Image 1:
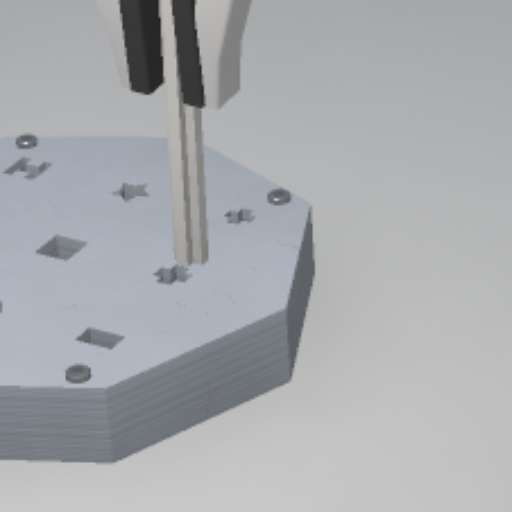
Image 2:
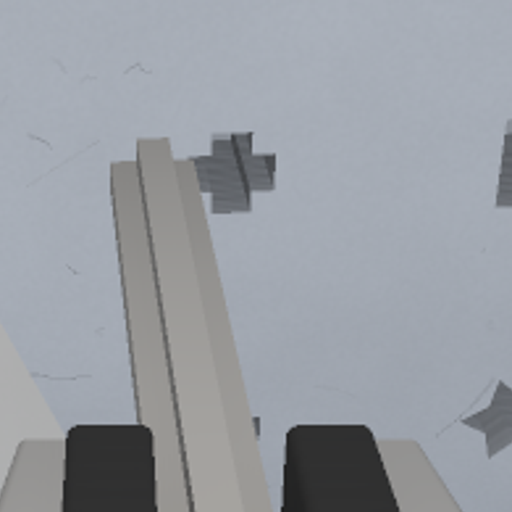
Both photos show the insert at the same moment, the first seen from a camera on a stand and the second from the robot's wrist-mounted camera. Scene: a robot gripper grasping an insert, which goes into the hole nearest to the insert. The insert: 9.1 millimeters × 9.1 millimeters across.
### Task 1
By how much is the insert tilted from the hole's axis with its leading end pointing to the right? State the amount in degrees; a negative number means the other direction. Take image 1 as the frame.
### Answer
-2
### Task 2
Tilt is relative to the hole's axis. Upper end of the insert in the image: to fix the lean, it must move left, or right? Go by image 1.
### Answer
left
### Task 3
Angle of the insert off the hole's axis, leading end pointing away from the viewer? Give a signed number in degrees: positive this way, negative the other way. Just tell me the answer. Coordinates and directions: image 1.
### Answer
-5
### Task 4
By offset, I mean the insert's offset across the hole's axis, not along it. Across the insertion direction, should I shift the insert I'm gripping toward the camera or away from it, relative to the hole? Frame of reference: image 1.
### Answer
I should shift it away from the camera.
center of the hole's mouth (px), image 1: (172, 274)
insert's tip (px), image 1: (191, 259)
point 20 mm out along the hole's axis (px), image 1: (167, 212)
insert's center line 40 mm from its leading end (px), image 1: (184, 123)
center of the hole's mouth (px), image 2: (231, 173)
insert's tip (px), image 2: (151, 174)
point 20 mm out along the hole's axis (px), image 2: (252, 254)
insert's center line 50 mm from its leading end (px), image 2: (206, 497)
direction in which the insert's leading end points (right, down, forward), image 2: [-0.06, -0.57, 0.82]
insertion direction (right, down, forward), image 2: [-0.03, -0.49, 0.87]
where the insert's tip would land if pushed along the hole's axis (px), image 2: (146, 138)
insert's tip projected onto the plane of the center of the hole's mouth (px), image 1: (194, 290)
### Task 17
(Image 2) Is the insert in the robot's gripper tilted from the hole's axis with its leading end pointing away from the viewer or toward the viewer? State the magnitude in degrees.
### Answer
toward, 6°
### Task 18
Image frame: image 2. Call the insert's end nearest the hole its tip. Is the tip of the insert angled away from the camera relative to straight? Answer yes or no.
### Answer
no
